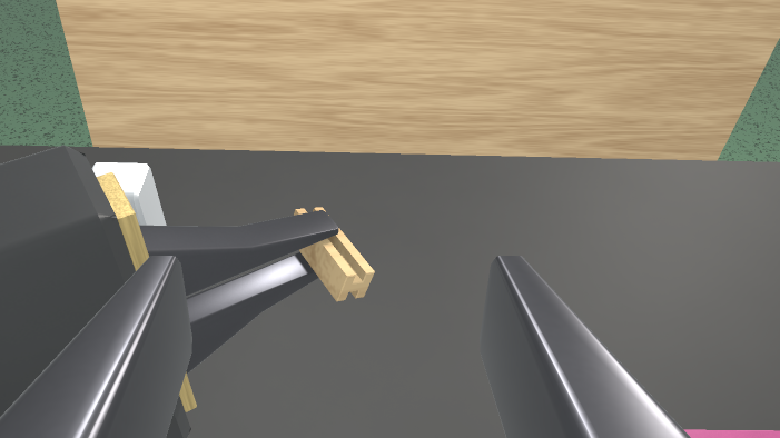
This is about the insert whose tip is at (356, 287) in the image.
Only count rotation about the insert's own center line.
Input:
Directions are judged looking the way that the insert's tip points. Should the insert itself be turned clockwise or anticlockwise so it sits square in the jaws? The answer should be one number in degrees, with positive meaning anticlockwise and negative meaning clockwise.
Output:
-20
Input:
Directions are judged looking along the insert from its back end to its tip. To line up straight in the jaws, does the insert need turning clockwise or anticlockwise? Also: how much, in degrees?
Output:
20° clockwise
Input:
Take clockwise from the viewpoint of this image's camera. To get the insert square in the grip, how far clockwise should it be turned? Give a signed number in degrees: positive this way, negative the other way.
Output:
-20
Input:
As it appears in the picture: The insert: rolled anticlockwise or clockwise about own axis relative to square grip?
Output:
Clockwise
